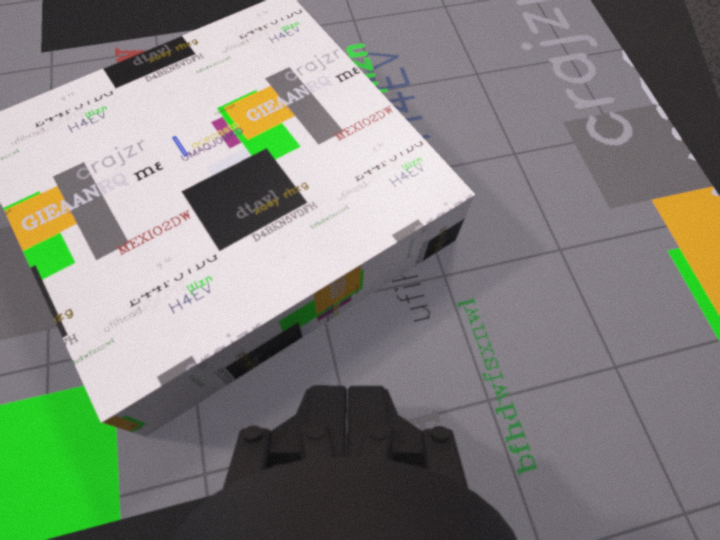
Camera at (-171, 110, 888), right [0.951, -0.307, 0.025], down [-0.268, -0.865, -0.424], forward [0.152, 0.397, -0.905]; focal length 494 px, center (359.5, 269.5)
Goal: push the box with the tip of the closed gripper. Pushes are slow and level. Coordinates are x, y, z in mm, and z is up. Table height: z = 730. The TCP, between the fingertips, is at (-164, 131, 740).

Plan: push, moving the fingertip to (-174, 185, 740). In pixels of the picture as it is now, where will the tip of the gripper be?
(268, 267)

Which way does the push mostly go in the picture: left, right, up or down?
up

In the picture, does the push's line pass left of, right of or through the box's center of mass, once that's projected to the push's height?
Through it

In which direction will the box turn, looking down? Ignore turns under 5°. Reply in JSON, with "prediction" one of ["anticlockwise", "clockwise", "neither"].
{"prediction": "neither"}
